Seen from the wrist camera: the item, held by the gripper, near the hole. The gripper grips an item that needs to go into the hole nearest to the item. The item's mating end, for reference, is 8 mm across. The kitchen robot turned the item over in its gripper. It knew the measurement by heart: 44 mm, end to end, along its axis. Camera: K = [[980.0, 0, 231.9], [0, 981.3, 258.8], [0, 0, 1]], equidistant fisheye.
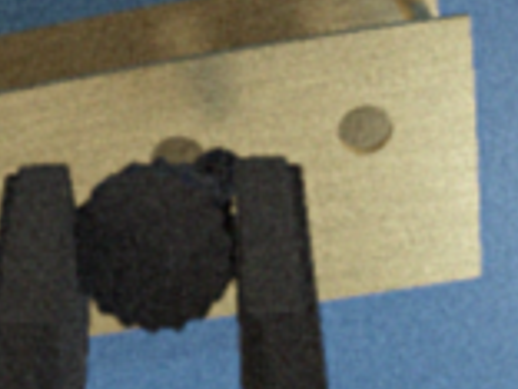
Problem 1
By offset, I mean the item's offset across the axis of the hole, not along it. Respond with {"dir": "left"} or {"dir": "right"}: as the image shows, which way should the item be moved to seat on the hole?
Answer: {"dir": "left"}
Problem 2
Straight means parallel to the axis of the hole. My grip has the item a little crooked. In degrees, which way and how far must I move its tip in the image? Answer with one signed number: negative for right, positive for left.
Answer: 12°
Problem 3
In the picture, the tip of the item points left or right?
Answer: right
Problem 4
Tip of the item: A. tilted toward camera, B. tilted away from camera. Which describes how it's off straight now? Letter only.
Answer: B
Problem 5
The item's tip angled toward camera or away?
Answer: away
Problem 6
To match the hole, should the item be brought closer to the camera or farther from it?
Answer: Farther
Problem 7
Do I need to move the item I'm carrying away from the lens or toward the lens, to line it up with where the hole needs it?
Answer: I need to move it away from the lens.
